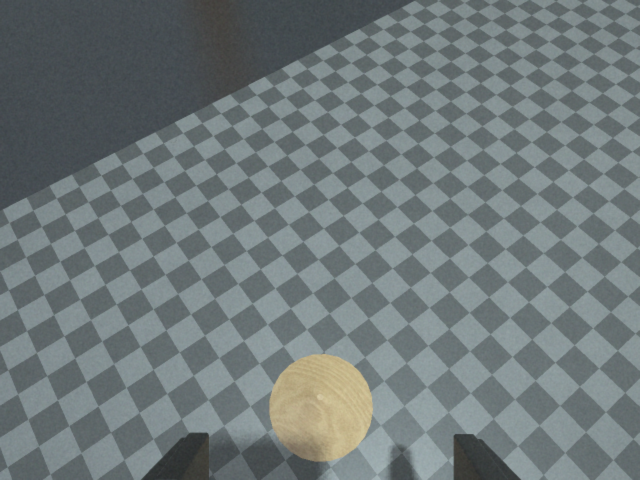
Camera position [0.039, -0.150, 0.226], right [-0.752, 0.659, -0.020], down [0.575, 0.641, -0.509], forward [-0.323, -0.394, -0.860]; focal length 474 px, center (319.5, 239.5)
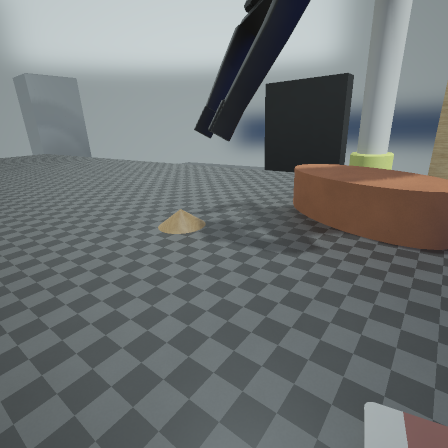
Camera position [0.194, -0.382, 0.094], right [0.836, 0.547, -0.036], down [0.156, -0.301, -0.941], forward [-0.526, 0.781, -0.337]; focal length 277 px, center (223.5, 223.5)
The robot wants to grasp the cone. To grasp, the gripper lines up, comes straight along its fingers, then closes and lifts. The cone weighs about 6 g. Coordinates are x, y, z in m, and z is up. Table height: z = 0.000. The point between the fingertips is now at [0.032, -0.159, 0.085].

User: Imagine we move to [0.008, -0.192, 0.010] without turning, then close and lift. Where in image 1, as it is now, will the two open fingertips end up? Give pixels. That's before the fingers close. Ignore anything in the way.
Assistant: [247, 383] and [392, 384]

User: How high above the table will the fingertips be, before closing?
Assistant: 0.010 m

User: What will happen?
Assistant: It slips out of the fingers as they lift.
